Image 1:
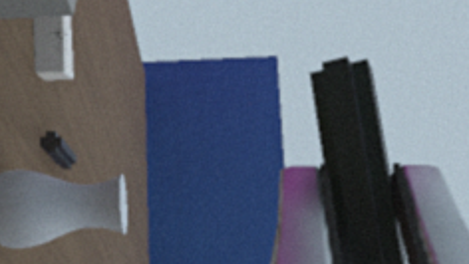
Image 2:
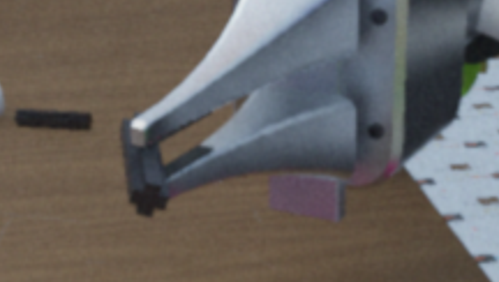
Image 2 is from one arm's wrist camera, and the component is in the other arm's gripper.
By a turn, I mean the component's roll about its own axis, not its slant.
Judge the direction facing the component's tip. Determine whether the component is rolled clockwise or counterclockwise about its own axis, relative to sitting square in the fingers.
clockwise
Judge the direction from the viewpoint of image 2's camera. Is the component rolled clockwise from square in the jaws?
yes
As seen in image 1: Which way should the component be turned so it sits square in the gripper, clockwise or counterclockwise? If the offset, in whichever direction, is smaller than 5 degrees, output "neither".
clockwise
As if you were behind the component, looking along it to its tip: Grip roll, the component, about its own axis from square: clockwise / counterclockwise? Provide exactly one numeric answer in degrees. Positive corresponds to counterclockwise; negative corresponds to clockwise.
18
